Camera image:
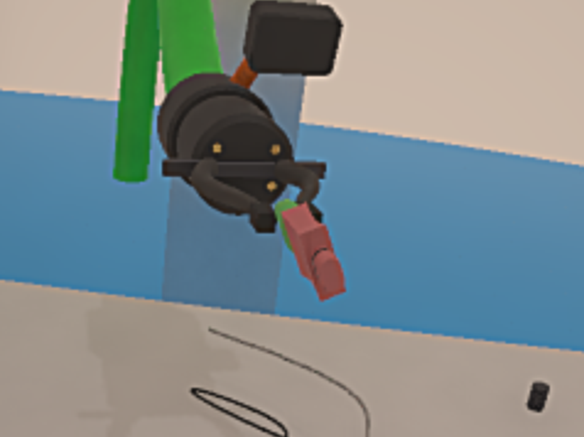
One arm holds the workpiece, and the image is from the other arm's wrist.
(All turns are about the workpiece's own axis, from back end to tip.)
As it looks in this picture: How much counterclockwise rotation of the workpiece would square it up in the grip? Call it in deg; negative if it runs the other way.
-23

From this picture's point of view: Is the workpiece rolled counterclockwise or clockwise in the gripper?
counterclockwise
